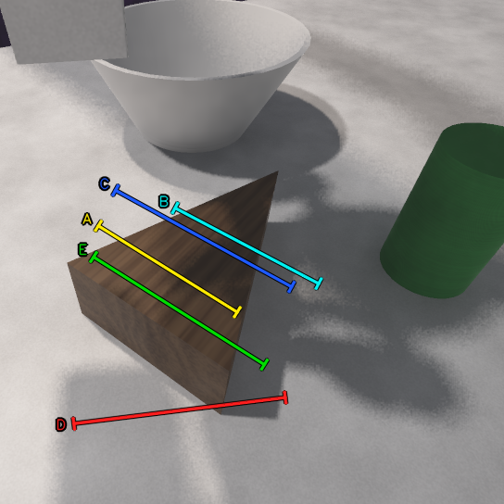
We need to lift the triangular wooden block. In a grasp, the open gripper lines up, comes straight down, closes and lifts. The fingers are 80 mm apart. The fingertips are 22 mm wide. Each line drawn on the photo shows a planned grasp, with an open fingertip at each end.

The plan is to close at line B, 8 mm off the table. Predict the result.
It's held firmly, and lifts cleanly.
